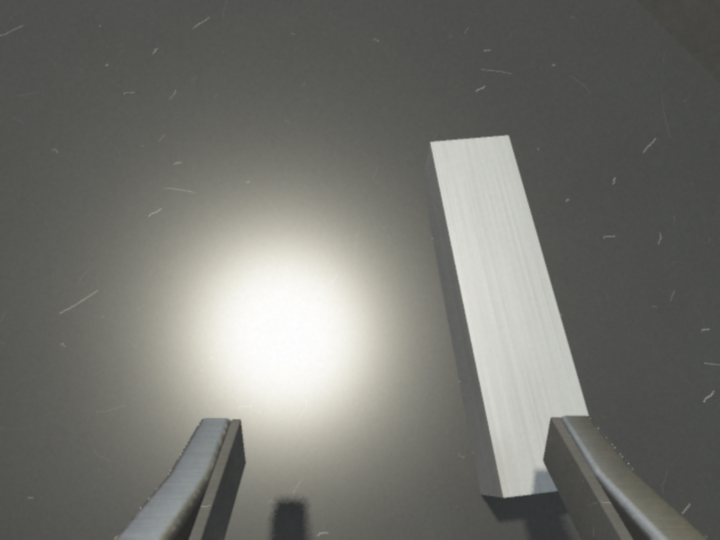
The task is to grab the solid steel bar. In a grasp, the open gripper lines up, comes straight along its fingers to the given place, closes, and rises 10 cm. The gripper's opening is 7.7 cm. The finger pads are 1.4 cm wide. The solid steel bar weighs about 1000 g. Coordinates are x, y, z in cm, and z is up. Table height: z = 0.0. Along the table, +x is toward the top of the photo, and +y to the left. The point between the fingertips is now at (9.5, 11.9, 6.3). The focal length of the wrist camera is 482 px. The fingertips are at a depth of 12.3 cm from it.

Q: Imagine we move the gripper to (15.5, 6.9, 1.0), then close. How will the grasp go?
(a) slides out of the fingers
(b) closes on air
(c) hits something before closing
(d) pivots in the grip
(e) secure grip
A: e
